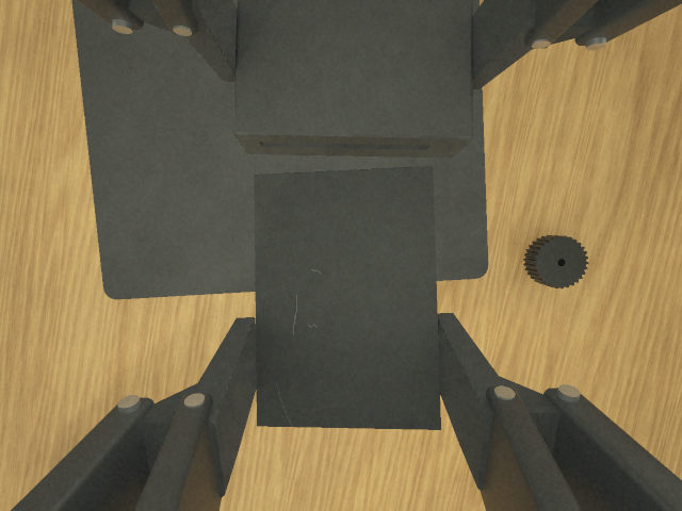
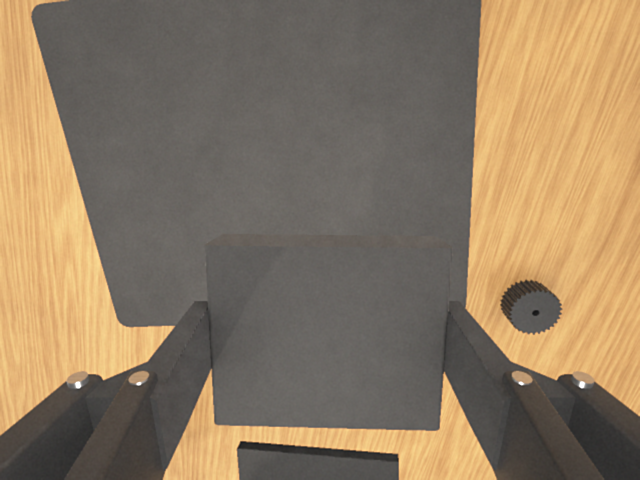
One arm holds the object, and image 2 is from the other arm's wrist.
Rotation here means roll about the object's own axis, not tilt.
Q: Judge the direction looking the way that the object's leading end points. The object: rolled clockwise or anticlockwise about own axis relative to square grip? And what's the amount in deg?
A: 7° anticlockwise
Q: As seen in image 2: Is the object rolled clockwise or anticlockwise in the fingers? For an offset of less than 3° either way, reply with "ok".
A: clockwise
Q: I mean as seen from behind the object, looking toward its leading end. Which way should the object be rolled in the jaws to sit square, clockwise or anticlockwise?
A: clockwise
